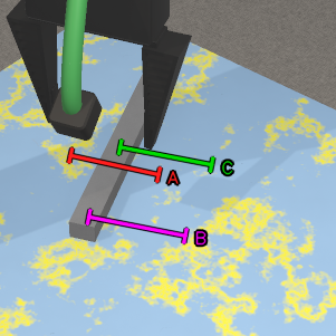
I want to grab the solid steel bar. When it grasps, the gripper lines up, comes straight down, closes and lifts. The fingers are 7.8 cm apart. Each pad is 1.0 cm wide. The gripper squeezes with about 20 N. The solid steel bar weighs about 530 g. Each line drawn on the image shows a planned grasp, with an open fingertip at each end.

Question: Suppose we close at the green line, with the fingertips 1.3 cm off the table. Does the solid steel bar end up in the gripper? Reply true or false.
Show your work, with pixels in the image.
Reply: Open fingertips: [120, 147] and [211, 164]
Way in: a finger hits the solid steel bar at [116, 147].
Answer: false
